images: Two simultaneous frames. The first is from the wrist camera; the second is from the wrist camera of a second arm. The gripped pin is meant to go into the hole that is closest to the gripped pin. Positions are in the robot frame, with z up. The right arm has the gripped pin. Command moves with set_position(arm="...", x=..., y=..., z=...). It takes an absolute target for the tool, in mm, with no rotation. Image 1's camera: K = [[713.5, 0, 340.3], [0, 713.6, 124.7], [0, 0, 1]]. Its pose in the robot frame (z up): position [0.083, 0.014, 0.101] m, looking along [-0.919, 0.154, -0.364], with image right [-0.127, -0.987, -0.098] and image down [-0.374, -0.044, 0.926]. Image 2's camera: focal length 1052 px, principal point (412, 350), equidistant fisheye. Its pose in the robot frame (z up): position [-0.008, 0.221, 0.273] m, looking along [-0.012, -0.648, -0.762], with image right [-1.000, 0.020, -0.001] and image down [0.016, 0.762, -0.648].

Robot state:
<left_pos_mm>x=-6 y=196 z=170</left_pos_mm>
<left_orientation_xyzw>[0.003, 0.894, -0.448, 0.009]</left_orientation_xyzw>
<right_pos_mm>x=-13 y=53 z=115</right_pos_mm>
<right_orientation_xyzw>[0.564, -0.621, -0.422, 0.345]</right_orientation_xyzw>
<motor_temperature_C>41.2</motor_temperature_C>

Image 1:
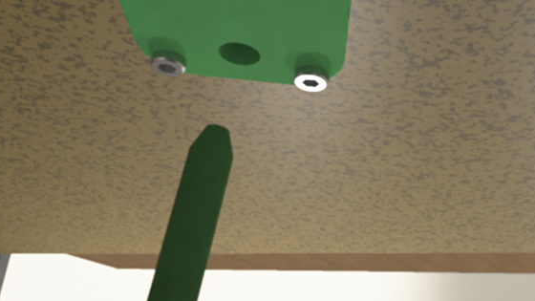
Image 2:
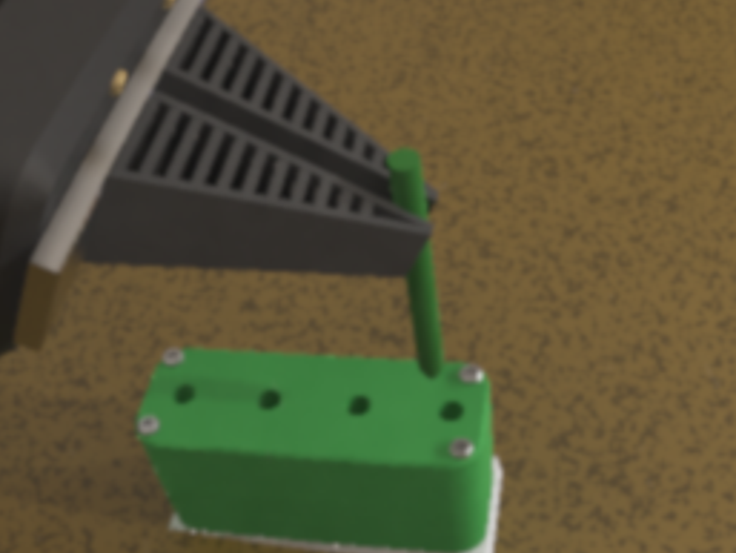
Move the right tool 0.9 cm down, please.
set_position(arm="right", x=-13, y=53, z=106)
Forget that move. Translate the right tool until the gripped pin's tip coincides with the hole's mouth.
set_position(arm="right", x=-18, y=53, z=99)
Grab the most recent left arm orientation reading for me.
[0.003, 0.894, -0.448, 0.009]
